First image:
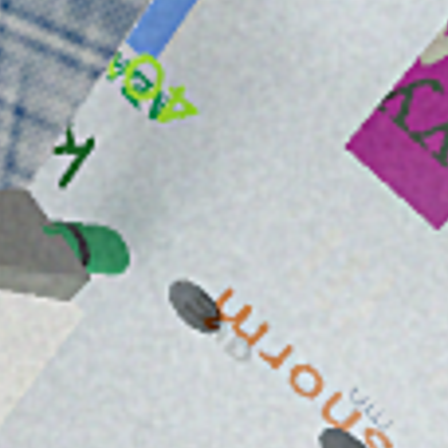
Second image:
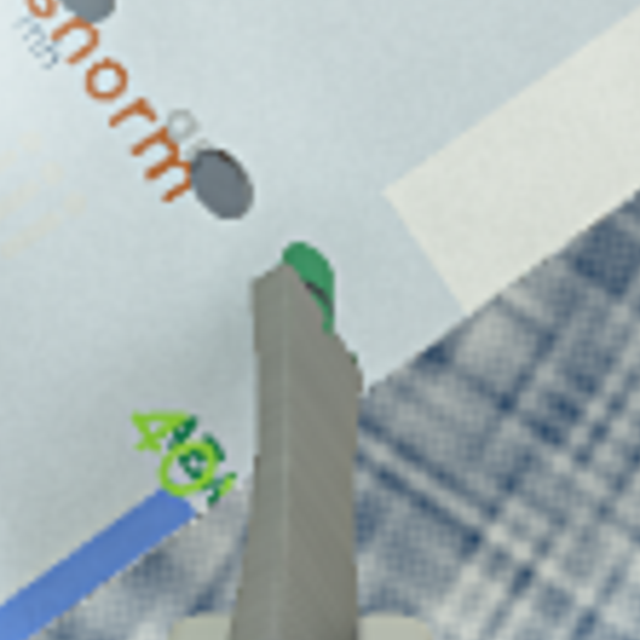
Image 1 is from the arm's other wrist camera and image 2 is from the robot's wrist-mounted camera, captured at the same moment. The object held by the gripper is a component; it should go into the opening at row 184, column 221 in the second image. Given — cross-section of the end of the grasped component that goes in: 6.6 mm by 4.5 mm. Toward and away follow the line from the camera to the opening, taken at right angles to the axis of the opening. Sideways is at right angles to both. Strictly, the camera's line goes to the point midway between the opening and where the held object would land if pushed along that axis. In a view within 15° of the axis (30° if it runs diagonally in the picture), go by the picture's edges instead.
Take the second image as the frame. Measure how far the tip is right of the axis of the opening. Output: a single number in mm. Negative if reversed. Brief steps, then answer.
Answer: Tip at [307, 270], opening at [221, 184]
Gap along the axis ≈ 1.1 mm
Pushed straight in, it lands at [305, 270]
Its miss has a component of 84.3 px right
Scale that way ≈ 10.31 px/mm
Offset = 84.3 / 10.31 = 8.2 mm
Answer: 8.2
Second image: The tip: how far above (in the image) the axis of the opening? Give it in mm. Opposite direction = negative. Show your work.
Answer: Tip at [307, 270], opening at [221, 184]
Gap along the axis ≈ 1.1 mm
Pushed straight in, it lands at [305, 270]
Its miss has a component of 86.5 px down in the image
Scale that way ≈ 10.44 px/mm
Offset = 86.5 / 10.44 = 8.3 mm
Answer: -8.3
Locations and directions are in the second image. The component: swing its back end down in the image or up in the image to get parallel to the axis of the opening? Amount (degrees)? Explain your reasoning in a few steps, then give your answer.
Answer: Tip at [307, 270]
50 mm back along its center line: [304, 530]
If it were straight, that would be at [425, 272]
The difference has a component of 260.3 px down in the image
At about 13.62 px/mm, that's 260.3 / 13.62 = 19.1 mm
Its back end leans asin(19.1 / 50) = 22° that way, so its tip points up in the image
Answer: 22 degrees up
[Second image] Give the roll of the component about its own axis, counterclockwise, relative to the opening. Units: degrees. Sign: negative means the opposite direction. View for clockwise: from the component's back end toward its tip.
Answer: -2
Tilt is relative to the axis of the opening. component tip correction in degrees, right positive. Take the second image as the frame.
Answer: -9
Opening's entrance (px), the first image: [194, 306]
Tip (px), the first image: [109, 250]
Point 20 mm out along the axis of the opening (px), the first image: [94, 378]
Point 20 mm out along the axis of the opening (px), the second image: [252, 176]
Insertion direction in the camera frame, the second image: [-0.17, 0.07, 0.98]
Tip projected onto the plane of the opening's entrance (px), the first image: [115, 246]
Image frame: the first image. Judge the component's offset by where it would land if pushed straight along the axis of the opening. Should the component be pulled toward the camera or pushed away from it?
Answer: pulled
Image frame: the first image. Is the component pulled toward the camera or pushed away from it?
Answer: pushed
